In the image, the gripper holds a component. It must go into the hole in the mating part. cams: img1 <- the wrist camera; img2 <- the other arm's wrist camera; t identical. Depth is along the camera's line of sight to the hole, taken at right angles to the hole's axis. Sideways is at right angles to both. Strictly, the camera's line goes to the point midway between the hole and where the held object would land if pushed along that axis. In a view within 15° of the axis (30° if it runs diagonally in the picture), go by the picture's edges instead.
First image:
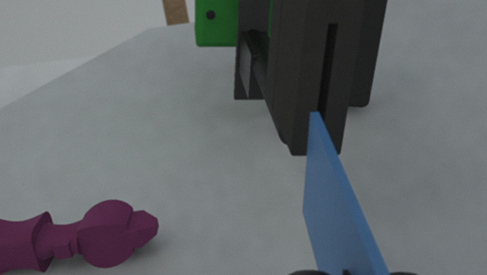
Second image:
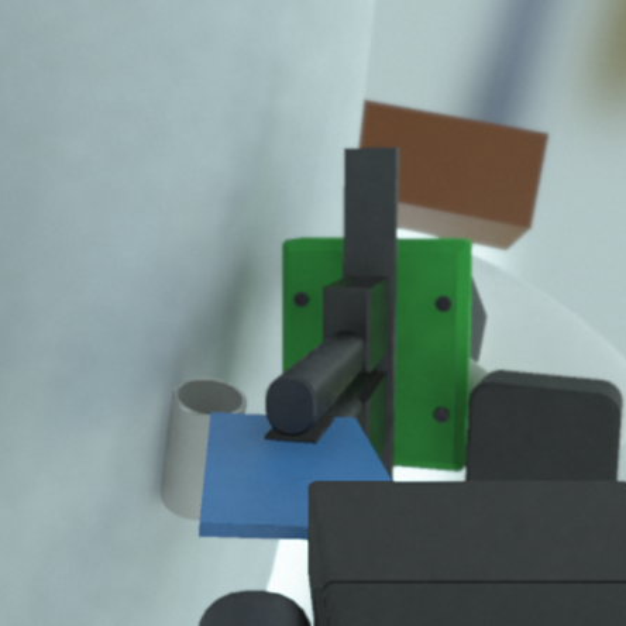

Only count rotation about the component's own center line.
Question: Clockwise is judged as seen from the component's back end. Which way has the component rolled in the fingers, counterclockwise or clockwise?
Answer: Counterclockwise
